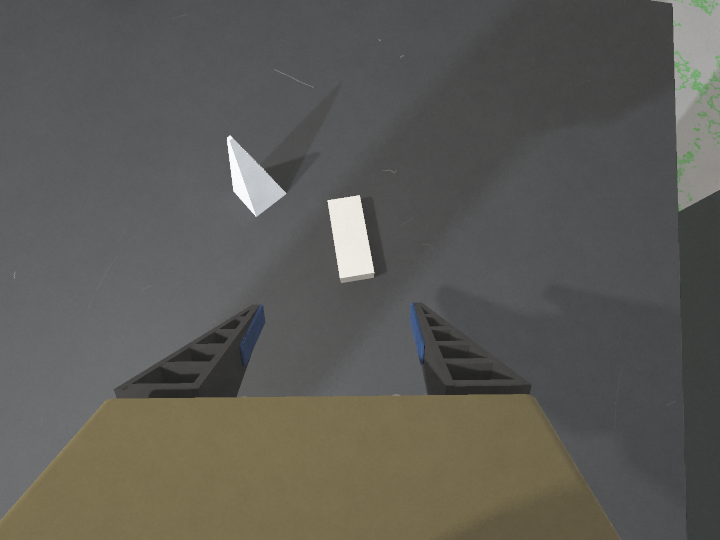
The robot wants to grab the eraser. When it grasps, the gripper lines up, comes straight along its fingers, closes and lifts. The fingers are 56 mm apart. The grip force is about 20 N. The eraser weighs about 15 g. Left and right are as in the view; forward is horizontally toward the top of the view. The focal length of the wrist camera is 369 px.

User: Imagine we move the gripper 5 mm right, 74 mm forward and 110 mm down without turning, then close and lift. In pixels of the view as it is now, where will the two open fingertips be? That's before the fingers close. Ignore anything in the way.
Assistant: (317, 238) and (394, 236)

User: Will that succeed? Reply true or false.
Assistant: true
